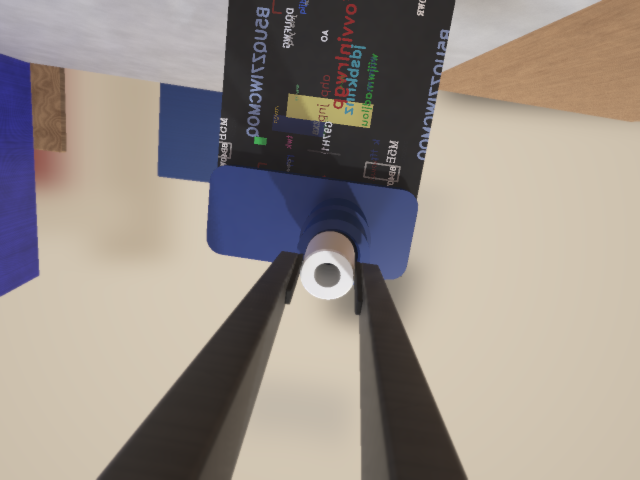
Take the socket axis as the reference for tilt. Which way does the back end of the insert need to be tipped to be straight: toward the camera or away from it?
The back end needs to be tipped toward the camera.
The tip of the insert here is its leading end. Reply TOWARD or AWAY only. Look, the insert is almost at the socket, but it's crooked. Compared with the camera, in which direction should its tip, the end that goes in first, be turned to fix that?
AWAY
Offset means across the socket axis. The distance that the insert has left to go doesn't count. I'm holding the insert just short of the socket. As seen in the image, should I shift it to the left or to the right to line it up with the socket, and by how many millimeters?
To the right, 1.1 mm
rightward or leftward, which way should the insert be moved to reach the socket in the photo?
rightward
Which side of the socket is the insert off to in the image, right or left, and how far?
Left, 1.1 mm
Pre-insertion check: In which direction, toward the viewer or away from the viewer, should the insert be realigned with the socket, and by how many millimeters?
Away from the viewer, 0.7 mm
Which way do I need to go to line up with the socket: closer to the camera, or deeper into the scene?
Deeper into the scene.
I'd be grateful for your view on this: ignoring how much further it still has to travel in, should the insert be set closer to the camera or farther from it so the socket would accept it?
farther
